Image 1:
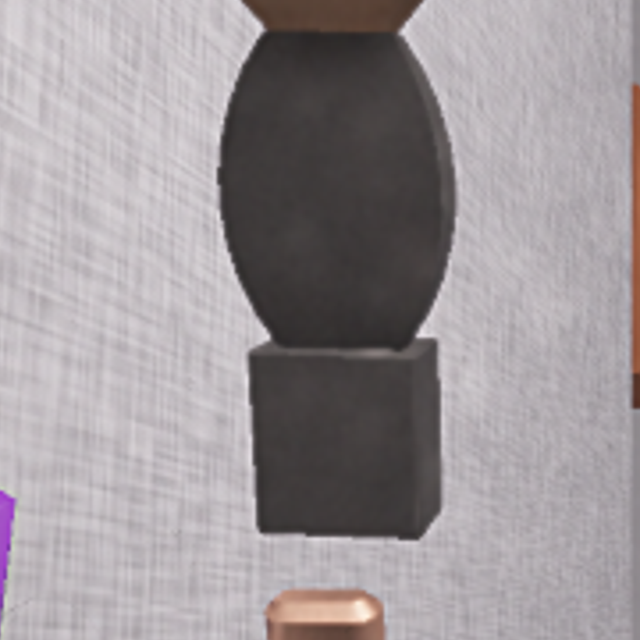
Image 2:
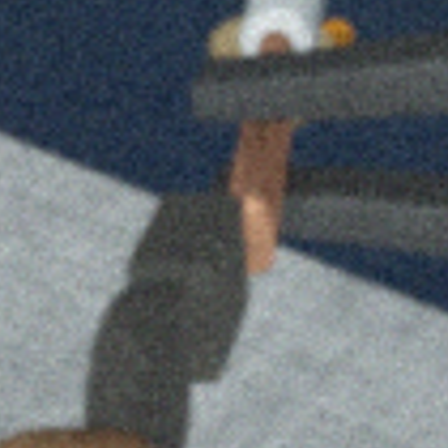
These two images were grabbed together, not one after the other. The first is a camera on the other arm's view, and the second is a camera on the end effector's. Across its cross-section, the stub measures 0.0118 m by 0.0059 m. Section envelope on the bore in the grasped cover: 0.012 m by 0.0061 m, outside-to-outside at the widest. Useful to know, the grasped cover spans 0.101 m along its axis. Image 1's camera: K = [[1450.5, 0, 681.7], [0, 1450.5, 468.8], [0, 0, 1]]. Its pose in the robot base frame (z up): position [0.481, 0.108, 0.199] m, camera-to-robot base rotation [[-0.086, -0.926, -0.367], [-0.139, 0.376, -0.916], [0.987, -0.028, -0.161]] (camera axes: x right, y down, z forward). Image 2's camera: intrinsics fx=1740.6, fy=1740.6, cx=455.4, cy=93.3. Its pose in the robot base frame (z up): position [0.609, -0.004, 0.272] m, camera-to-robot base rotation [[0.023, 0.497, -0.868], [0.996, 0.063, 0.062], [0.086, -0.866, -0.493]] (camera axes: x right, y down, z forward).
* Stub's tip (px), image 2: (249, 242)
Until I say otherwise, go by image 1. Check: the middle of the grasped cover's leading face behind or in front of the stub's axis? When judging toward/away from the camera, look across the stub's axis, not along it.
Behind
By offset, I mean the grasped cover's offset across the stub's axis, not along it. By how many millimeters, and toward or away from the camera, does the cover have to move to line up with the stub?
4 mm toward the camera.
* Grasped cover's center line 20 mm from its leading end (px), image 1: (344, 326)
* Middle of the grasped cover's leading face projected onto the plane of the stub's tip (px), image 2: (211, 227)
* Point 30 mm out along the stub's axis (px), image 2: (229, 370)
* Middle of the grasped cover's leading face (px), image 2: (206, 250)
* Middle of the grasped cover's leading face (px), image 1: (352, 521)
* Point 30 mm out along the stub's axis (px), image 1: (291, 304)
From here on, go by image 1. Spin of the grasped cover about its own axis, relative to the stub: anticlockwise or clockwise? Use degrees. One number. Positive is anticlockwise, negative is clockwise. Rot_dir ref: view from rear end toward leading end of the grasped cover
-3
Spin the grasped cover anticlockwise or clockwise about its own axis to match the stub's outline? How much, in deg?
Anticlockwise, 3°
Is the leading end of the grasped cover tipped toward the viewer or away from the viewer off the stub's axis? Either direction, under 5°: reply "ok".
Toward
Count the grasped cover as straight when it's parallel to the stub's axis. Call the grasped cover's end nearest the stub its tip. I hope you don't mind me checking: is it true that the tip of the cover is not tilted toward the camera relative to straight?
No
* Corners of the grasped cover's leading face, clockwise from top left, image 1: (254, 535), (288, 503), (444, 509), (421, 541)
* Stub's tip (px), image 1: (322, 595)
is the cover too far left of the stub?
no
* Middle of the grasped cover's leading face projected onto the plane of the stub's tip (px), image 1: (357, 574)
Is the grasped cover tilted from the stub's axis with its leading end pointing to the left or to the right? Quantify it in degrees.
Left, 3°
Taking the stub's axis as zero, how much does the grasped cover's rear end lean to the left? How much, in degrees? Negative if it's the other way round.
-3
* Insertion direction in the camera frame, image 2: [-0.03, -0.42, 0.91]
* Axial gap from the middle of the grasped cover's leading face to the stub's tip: 6 mm
